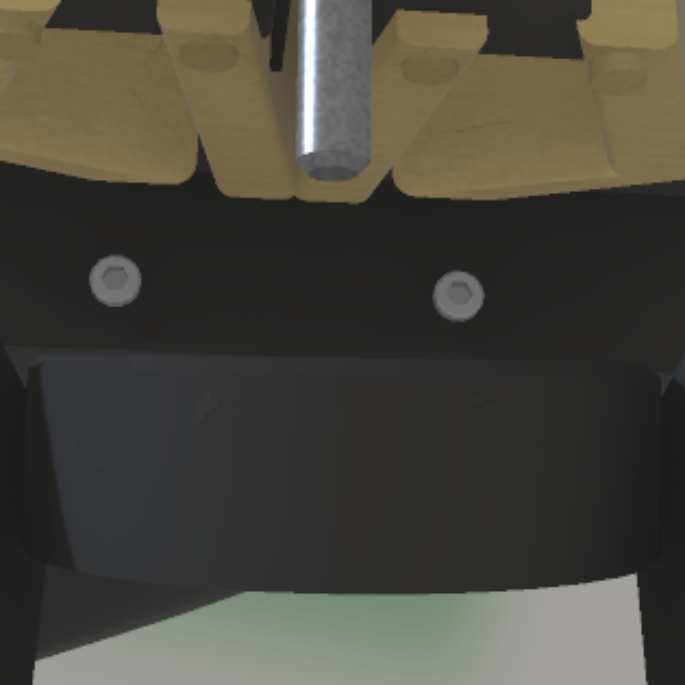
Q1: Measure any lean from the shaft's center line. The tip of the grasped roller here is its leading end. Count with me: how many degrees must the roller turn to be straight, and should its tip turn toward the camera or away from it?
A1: 10 degrees, away from the camera.

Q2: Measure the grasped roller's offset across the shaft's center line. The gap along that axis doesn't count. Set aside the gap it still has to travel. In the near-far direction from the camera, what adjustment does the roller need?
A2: Move it farther from the camera.

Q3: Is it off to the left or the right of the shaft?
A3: right

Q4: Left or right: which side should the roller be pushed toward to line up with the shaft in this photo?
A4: left
